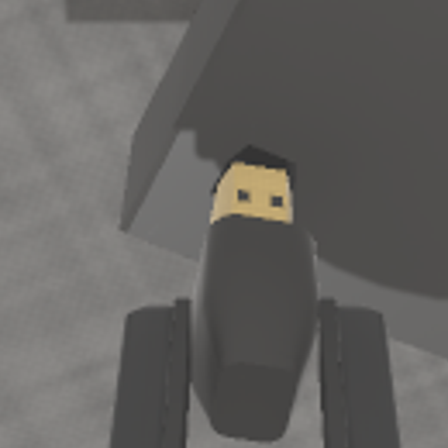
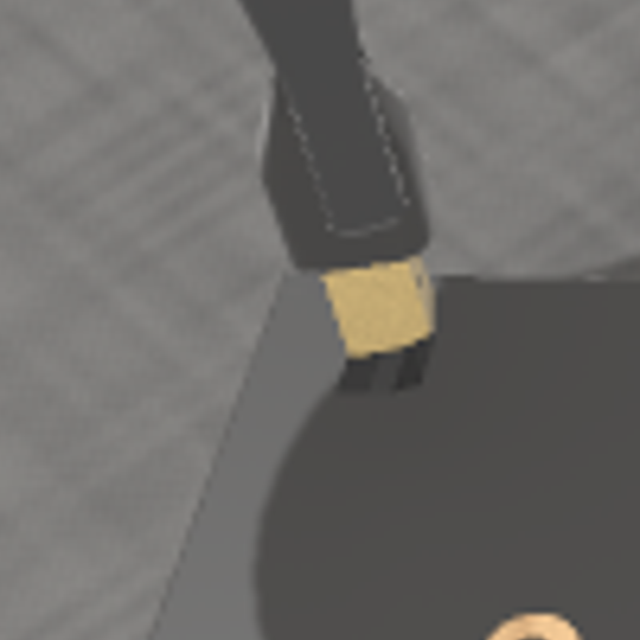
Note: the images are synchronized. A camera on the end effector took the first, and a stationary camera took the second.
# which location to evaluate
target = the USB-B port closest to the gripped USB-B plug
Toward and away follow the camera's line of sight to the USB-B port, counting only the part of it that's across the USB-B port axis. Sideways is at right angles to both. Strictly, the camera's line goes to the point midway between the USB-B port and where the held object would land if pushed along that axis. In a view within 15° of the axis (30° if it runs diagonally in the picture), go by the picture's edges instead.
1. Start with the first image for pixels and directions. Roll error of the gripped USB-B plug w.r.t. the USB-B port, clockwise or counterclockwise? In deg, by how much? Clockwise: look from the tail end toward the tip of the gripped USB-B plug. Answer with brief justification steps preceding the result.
Across its tip, its midline runs from [217, 188] to [290, 200]
Matched to the USB-B port, that would run from [219, 180] to [287, 208]
So it's rolled about 14° counterclockwise
Answer: counterclockwise, 14 degrees

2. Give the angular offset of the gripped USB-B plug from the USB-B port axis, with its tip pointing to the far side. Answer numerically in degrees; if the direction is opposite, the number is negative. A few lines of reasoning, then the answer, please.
If it were straight, the gripped USB-B plug would be seen about 36° from end-on
It's seen about 36° from end-on
Its tail end leans 36 - 36 = 0°
Answer: 0

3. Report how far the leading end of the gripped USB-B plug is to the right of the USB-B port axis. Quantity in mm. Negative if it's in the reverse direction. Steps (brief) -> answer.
Tip at [253, 194], USB-B port at [258, 181]
Gap along the axis ≈ 4.3 mm
Pushed straight in, it lands at [253, 170]
Its miss has a component of 4.4 px left
Scale that way ≈ 9.04 px/mm
Offset = 4.4 / 9.04 = 0.5 mm
Answer: -0.5

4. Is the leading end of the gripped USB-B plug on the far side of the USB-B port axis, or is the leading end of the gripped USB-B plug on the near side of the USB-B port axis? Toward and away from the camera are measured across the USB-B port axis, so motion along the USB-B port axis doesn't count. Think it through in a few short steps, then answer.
The first image: tip at [253, 194], USB-B port at [258, 181]
The second image: tip at [391, 319], USB-B port at [387, 360]
Let g be the gap along the axis, d the offset away from the first image's camera, and s the offset to the right in the first image
s ≈ -0.5 mm
In the first image it looks 1.4 mm out along the axis: 0.58 g + 0.82 d = 1.4
In the second image it looks 1.4 mm across the axis (right is positive): -1.0 d - 0.04 s = 1.4
Solving: g = 4.4 mm, d = -1.4 mm
Answer: near side

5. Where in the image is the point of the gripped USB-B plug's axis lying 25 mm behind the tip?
[253, 366]

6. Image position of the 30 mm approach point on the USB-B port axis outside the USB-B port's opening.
[258, 385]

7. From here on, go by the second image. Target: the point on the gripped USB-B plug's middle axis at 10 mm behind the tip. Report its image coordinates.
[366, 242]

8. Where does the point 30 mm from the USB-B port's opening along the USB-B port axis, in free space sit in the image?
[312, 126]

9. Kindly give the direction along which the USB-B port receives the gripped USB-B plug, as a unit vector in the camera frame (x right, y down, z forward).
[0.10, 0.74, 0.67]

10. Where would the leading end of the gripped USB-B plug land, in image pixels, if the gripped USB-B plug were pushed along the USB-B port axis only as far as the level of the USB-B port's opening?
[401, 351]

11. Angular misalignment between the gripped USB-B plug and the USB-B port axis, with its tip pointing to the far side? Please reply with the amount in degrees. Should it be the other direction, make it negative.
0
